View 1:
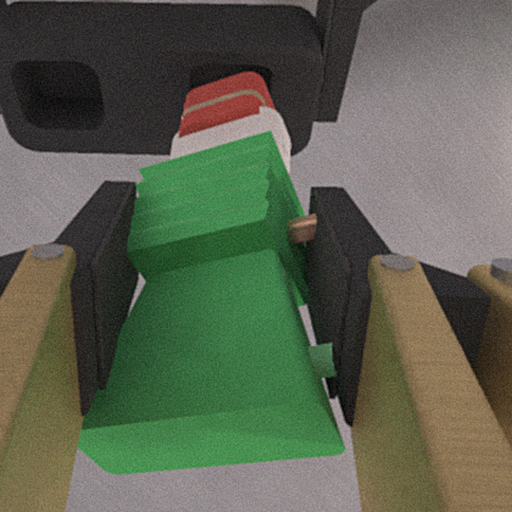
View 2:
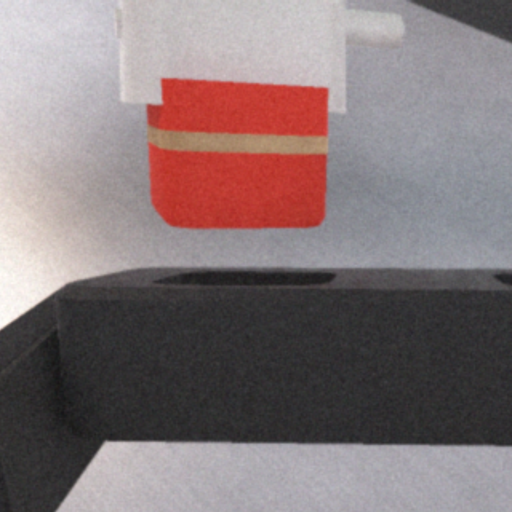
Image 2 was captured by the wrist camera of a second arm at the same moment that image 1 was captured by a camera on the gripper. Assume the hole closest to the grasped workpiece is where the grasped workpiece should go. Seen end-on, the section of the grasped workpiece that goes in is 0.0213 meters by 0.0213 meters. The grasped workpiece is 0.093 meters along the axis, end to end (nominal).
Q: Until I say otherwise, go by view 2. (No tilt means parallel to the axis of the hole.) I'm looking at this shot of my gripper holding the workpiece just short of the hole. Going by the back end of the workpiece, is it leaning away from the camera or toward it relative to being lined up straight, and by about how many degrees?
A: Toward the camera, 8°
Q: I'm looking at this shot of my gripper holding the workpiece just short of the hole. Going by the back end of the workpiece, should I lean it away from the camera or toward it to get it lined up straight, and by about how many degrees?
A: Away from the camera, 8°
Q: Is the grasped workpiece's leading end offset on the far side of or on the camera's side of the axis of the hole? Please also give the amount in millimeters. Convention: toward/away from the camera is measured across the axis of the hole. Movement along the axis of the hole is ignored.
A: camera's side, 3.3 mm
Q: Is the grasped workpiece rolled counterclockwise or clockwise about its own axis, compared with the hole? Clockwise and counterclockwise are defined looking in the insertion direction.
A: counterclockwise
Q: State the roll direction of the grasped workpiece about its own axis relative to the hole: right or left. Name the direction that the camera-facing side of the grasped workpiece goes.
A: right
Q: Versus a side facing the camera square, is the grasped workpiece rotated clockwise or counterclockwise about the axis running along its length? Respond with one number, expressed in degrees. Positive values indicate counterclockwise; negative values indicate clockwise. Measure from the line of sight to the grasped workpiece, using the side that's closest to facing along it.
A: 12
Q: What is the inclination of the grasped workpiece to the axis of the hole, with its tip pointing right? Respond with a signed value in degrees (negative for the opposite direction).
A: -1
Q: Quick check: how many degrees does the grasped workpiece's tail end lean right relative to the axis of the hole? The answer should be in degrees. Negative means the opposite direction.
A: 1
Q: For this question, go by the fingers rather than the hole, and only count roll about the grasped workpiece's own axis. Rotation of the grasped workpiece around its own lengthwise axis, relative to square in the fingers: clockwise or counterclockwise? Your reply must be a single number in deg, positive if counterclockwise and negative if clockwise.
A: 23
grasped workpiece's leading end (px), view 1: [234, 112]
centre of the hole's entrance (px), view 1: [230, 100]
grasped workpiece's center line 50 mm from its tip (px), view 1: [220, 247]
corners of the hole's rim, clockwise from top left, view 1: [185, 63], [278, 65], [270, 134], [187, 132]
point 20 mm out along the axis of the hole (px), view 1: [228, 151]
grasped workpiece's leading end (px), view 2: [236, 216]
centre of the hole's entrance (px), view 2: [250, 277]
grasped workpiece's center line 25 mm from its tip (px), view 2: [233, 19]
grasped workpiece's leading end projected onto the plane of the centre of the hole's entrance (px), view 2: [238, 279]
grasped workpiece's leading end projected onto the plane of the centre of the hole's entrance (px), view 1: [234, 90]
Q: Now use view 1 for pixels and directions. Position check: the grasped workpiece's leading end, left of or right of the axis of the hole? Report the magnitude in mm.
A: right, 1.1 mm
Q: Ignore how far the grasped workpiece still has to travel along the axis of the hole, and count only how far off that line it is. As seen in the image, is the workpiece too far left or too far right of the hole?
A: Too far right
